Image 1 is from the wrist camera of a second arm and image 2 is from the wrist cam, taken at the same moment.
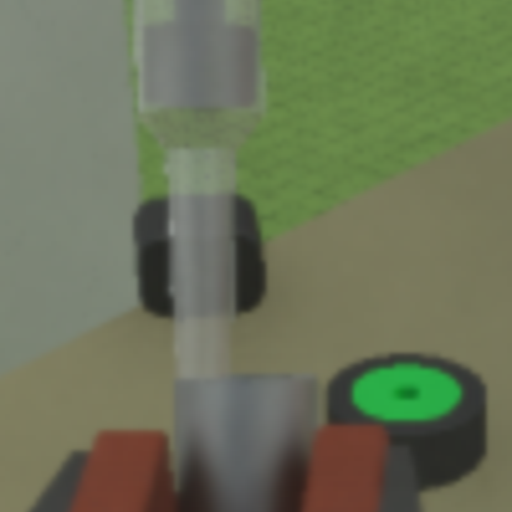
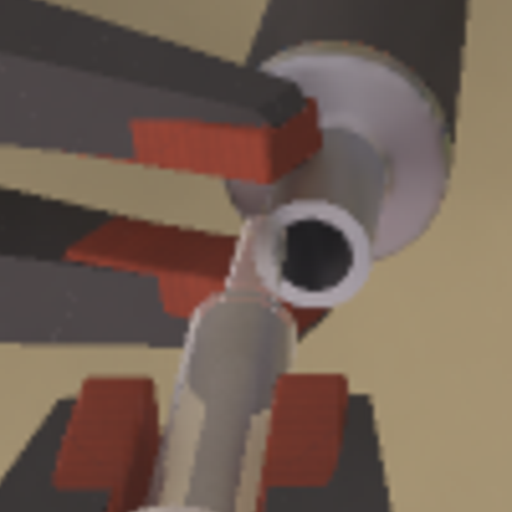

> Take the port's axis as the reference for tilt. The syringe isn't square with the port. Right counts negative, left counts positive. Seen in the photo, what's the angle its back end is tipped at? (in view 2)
-2°
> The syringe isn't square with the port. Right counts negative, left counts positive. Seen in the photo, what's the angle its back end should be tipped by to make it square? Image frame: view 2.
2°
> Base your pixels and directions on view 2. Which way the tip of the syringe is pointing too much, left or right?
It points too much to the left.
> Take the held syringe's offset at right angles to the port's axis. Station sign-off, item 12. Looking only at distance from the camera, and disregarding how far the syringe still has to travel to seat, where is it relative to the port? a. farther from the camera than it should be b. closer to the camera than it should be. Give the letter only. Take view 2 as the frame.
b
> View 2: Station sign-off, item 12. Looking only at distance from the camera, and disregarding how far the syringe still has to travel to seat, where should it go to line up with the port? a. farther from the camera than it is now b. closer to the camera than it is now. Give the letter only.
a
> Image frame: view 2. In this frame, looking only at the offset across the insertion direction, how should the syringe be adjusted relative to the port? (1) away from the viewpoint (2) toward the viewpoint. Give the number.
1
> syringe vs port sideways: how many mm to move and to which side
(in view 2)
5.5 mm, right
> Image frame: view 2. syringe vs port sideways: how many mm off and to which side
5.5 mm, left
